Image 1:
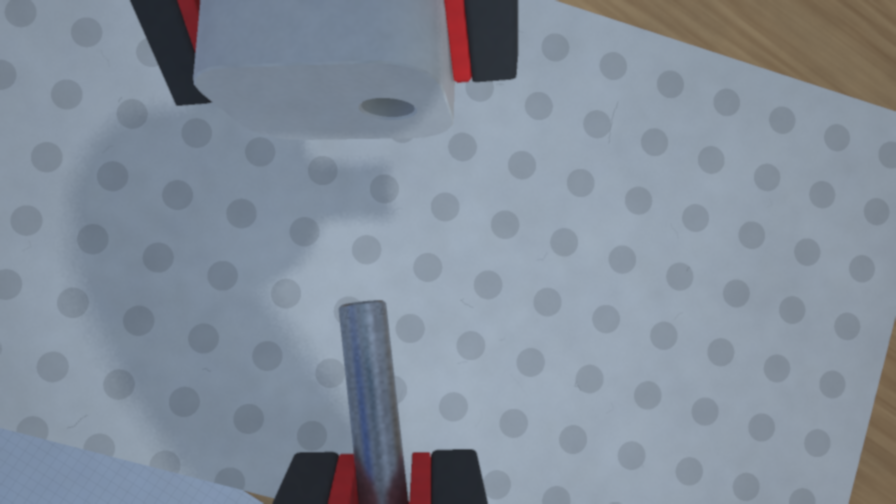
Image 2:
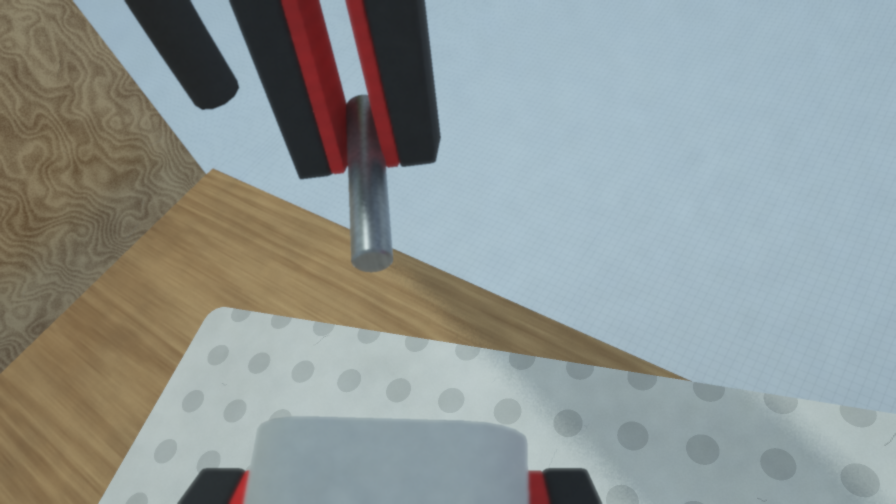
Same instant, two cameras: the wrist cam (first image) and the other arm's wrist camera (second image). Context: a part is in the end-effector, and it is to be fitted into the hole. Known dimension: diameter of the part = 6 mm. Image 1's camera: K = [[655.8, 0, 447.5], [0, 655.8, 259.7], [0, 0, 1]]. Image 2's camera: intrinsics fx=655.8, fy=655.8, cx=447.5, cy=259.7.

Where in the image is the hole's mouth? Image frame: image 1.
(387, 109)
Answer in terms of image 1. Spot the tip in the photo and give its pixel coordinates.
(362, 302)
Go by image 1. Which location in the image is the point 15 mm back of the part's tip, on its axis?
(375, 424)
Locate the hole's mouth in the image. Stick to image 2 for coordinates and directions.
(340, 447)
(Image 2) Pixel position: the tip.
(372, 262)
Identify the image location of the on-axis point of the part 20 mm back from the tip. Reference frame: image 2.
(366, 157)
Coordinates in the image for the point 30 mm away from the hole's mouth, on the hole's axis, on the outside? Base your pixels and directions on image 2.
(364, 244)
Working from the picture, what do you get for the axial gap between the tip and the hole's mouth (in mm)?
26
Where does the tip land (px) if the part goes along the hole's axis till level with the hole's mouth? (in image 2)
(352, 445)
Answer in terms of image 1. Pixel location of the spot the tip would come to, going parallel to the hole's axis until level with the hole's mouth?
(371, 105)
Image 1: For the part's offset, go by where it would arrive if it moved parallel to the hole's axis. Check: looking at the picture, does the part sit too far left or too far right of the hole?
Too far left
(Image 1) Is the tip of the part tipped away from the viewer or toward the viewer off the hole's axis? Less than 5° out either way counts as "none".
none
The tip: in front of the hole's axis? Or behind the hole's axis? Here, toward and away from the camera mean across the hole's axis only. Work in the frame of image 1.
In front
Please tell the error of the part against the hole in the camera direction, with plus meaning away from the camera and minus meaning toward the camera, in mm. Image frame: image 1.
-1 mm
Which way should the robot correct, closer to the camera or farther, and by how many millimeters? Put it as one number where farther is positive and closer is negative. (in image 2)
+2 mm
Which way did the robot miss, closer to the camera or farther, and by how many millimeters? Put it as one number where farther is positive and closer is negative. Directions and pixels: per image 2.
-2 mm
